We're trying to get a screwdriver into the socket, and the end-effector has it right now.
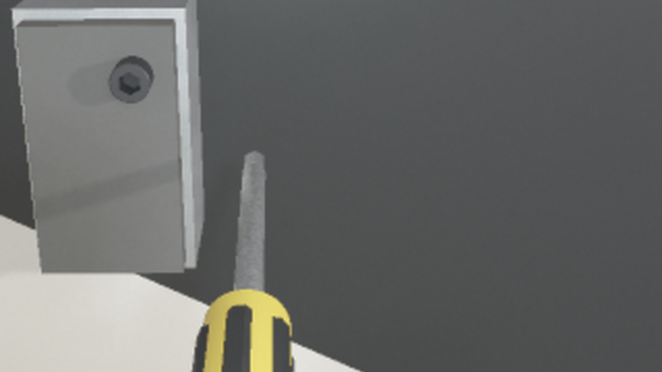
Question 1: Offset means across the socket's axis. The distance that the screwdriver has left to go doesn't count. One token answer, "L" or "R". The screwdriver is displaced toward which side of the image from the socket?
R
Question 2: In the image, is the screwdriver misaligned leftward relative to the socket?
No
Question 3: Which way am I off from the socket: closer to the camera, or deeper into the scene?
Deeper into the scene.
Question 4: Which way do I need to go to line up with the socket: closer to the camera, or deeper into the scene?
Closer to the camera.
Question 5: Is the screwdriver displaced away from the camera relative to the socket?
Yes
